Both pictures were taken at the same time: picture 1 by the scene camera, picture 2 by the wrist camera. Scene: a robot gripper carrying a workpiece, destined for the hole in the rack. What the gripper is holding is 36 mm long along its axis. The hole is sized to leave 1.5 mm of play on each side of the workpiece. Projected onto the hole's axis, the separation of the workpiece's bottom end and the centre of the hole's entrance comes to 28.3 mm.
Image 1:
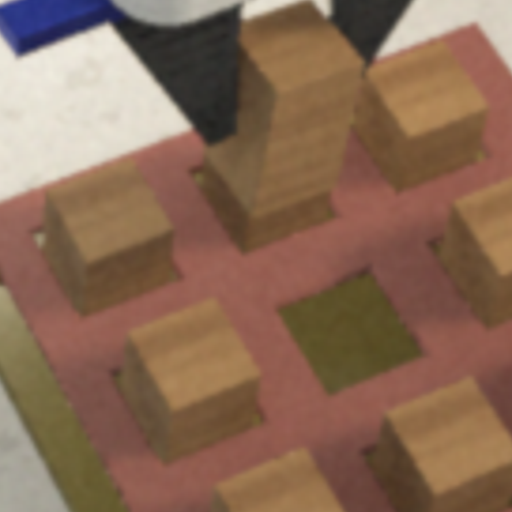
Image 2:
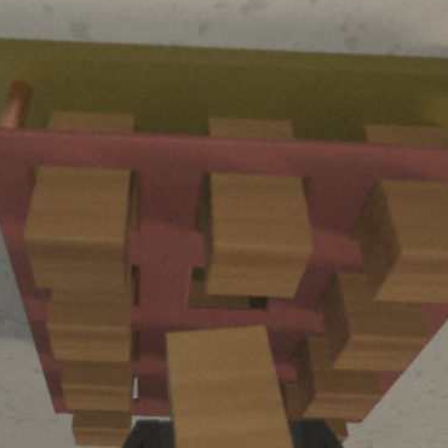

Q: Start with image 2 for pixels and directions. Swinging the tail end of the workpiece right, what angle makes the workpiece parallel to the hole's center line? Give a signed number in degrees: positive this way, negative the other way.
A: -6

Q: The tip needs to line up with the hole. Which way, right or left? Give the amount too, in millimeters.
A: Right, 4.8 mm

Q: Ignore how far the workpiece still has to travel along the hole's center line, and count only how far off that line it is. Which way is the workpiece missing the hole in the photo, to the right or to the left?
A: It's missing it to the left.

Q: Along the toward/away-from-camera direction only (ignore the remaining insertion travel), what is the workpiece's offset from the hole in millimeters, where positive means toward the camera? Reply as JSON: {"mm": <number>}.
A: {"mm": 25.5}

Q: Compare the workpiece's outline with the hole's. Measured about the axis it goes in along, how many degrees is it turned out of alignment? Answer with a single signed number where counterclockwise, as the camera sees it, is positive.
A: +2 degrees

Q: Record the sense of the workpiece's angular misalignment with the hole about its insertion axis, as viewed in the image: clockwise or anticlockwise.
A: anticlockwise

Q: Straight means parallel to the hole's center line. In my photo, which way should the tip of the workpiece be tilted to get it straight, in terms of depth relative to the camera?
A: Toward the camera

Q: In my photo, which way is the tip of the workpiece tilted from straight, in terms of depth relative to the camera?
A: Away from the camera
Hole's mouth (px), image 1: (350, 330)
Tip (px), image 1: (269, 170)
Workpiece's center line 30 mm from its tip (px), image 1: (290, 64)
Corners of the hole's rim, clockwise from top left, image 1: (275, 306), (371, 268), (426, 353), (328, 394)
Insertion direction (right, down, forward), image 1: [-0.06, 0.65, 0.75]
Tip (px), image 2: (213, 353)
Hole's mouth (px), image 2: (230, 292)
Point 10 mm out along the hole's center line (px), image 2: (232, 326)
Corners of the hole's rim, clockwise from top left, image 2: (192, 268), (279, 272), (265, 313), (187, 310)
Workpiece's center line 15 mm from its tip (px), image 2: (224, 427)
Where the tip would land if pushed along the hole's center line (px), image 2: (209, 239)
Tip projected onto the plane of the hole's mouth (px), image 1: (257, 250)

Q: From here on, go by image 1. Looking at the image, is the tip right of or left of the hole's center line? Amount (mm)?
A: Left, 21.3 mm

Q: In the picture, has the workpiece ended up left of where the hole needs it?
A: Yes
